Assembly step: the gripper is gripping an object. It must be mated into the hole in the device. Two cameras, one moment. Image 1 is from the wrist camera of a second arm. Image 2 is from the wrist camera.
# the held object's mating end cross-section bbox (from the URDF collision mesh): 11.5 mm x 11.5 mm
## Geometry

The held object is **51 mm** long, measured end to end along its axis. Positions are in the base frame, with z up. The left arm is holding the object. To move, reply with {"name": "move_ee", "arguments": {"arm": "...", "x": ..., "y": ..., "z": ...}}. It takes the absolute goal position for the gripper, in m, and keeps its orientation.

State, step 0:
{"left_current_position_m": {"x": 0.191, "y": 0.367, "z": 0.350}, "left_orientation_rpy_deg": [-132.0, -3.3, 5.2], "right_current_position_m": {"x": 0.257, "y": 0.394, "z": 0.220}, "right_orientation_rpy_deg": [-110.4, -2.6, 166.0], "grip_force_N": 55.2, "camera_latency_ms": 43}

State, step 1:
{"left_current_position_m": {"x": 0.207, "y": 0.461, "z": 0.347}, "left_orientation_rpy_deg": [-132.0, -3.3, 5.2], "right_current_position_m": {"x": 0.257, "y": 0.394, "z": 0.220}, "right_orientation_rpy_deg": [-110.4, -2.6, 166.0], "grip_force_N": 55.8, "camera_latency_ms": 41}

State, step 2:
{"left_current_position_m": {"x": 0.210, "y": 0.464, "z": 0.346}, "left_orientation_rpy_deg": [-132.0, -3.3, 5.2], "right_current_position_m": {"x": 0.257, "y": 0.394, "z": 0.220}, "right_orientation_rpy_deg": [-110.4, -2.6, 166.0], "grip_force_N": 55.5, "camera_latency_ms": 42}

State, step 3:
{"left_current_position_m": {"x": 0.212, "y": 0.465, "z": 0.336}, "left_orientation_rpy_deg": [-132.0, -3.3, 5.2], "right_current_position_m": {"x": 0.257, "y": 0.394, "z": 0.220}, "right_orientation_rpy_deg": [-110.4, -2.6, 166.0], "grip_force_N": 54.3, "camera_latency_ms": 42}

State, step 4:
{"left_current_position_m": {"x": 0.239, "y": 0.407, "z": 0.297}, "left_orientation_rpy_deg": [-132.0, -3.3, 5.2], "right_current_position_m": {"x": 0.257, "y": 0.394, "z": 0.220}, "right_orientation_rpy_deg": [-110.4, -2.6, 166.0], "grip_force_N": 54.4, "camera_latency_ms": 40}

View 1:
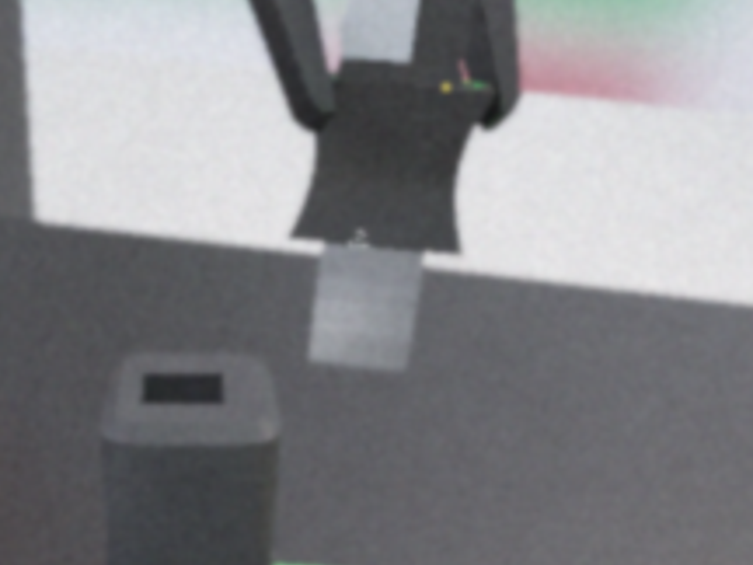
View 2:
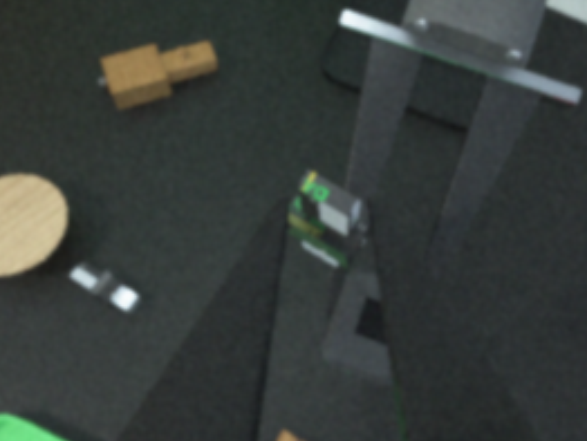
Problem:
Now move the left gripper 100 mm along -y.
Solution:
{"name": "move_ee", "arguments": {"arm": "left", "x": 0.239, "y": 0.307, "z": 0.297}}
